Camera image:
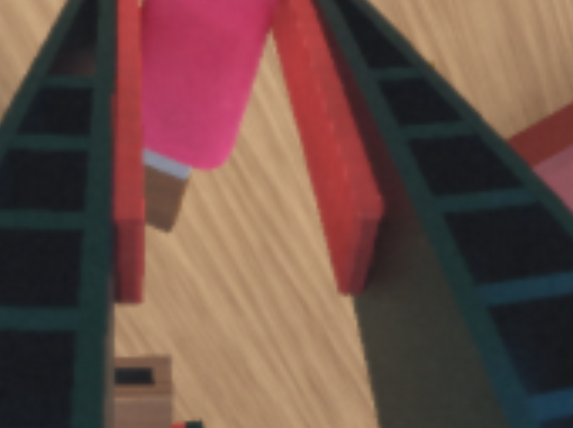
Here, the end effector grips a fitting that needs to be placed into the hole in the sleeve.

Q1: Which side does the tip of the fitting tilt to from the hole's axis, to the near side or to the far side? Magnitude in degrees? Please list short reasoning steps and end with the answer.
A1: If it were straight, the fitting would be seen about 51° from end-on
It's seen about 46° from end-on
Its tail end leans 51 - 46 = 5° to the near side, so its tip points to the far side
Final answer: Far side, 5°
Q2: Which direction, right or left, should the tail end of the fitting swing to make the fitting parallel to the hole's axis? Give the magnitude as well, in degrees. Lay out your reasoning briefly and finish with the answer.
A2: Tip at (151, 220)
30 mm back along its center line: (205, 18)
If it were straight, that would be at (153, 1)
The difference has a component of 51.2 px right
At about 9.45 px/mm, that's 51.2 / 9.45 = 5.4 mm
Its tail end leans asin(5.4 / 30) = 10° that way, so its tip points left
Final answer: Left, 10°
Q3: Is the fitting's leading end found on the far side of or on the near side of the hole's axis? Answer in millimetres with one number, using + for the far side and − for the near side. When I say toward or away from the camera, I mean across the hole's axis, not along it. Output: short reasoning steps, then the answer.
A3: Tip at (151, 220), hole at (129, 376)
Gap along the axis ≈ 29.3 mm
Pushed straight in, it lands at (149, 374)
Its miss has a component of 2.0 px to the far side
Scale that way ≈ 5.08 px/mm
Offset = 2.0 / 5.08 = 0.4 mm
Final answer: 0.4
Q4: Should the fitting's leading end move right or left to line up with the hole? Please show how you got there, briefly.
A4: Tip at (151, 220), hole at (129, 376)
Gap along the axis ≈ 29.3 mm
Pushed straight in, it lands at (149, 374)
Its miss has a component of 20.0 px right
Scale that way ≈ 7.12 px/mm
Offset = 20.0 / 7.12 = 2.8 mm
Final answer: Left
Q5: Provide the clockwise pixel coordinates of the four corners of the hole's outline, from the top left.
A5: (107, 368), (152, 368), (152, 383), (106, 384)
